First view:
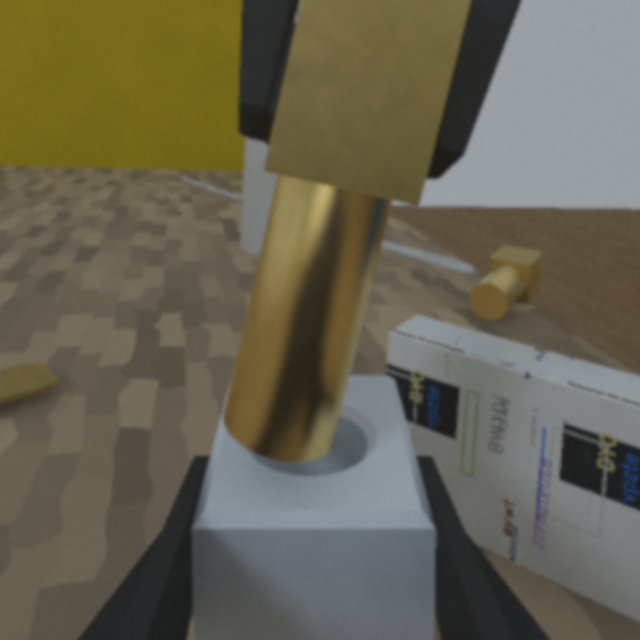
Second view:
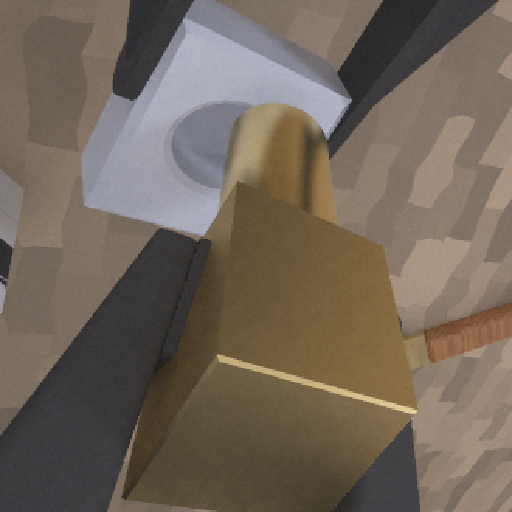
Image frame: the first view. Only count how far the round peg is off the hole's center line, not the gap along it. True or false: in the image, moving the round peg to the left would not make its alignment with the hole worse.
False

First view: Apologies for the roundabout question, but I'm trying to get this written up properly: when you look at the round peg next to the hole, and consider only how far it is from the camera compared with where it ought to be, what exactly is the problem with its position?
It's too close to the camera

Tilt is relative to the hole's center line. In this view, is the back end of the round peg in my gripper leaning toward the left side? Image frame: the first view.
No

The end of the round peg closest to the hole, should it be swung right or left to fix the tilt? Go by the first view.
It should be swung right.
